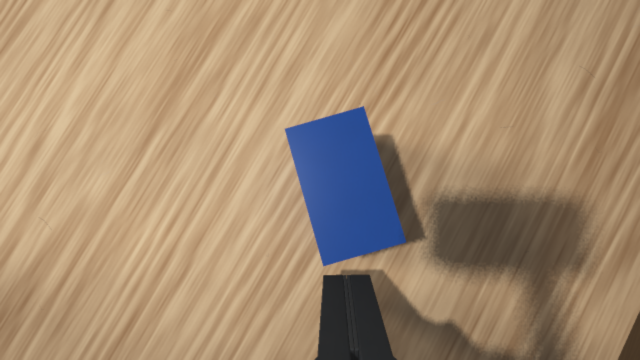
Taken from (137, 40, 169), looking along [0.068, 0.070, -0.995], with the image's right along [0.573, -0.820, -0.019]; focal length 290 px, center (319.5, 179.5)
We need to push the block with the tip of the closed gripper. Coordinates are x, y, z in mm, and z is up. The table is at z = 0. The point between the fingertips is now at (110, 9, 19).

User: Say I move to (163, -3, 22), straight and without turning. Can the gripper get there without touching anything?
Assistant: No
